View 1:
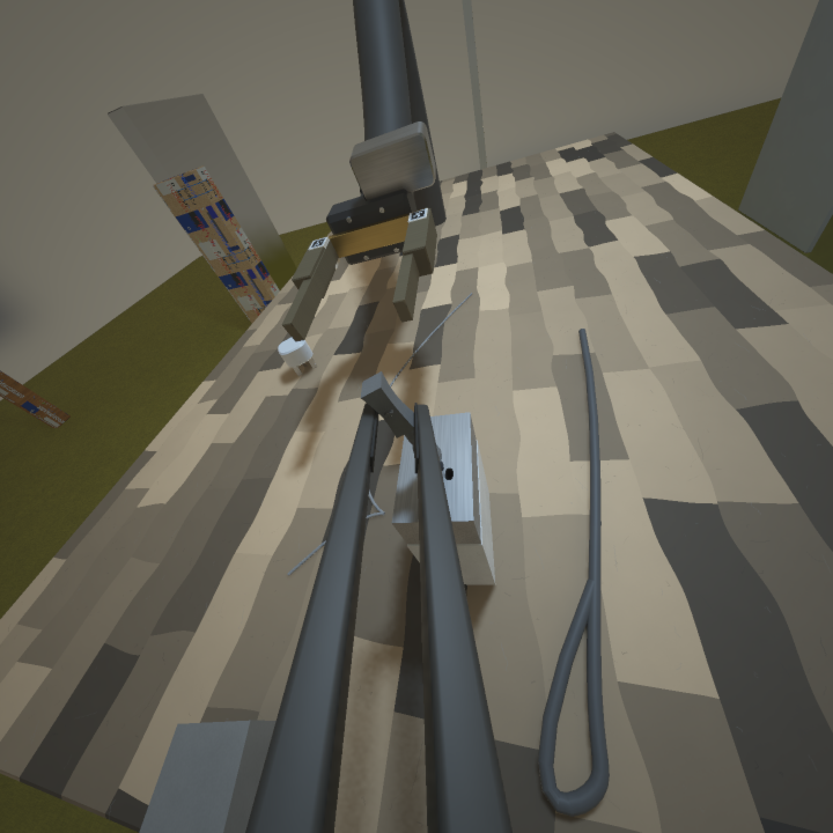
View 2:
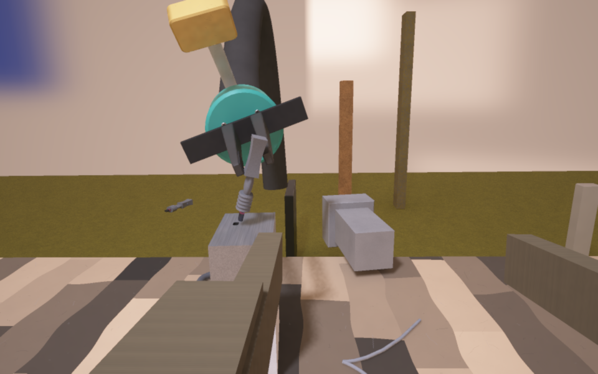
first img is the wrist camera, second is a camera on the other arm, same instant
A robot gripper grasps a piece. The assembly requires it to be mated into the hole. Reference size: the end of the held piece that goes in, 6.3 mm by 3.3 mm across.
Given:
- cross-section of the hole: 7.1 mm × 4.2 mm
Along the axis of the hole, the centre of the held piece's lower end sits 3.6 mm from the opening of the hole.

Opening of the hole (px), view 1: (449, 474)
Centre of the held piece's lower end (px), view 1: (440, 467)
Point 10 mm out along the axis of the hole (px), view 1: (445, 463)
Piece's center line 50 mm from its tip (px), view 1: (384, 400)
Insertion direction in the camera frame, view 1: [0.26, 0.68, 0.69]
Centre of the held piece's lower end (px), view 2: (240, 219)
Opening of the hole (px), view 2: (235, 223)
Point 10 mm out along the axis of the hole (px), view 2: (235, 210)
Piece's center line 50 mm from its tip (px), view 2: (256, 151)
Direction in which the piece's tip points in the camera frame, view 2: [-0.26, 0.93, 0.28]
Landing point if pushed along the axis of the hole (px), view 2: (240, 224)
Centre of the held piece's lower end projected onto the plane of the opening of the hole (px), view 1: (442, 470)
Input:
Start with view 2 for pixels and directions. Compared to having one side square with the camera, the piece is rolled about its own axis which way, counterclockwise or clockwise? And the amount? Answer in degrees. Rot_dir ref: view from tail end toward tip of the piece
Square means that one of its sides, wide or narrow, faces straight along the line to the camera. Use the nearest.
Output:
Hard to tell from this view: probably between 7 deg clockwise and 44 deg counterclockwise. A closer look or another angle would help.
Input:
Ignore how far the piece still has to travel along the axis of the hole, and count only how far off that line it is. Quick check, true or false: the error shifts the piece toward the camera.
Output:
True
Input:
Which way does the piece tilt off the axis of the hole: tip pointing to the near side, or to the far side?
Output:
Far side
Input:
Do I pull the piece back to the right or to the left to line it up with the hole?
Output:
left
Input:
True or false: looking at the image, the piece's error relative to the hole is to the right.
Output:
True
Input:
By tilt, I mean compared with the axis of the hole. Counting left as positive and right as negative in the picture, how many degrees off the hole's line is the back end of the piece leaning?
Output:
-15°
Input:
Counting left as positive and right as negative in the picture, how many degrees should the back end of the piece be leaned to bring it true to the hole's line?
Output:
15°
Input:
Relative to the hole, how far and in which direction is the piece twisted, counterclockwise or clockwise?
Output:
It's twisted 12° counterclockwise.
